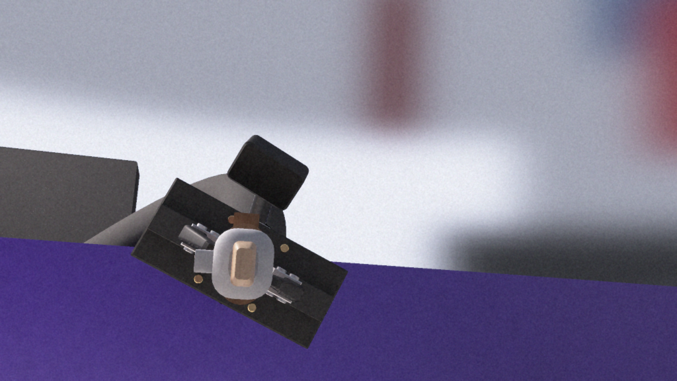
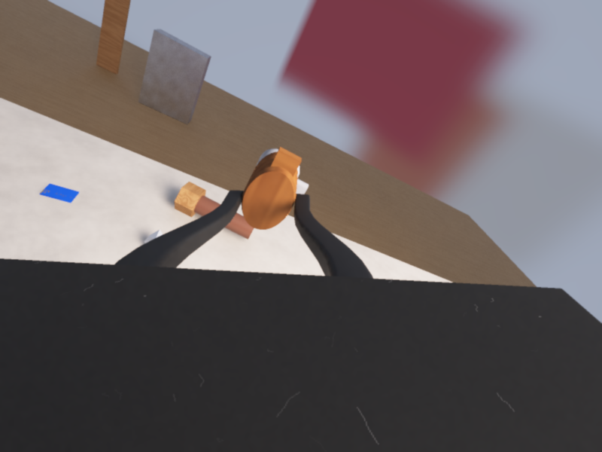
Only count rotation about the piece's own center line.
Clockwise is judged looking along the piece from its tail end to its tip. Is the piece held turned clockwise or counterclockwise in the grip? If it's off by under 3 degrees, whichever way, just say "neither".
Clockwise

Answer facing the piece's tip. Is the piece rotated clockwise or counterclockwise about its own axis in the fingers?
Counterclockwise

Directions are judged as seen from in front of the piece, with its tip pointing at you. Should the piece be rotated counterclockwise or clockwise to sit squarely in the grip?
Clockwise

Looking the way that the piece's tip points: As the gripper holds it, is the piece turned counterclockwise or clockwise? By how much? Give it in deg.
Clockwise, 25 degrees

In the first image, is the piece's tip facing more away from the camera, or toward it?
Toward
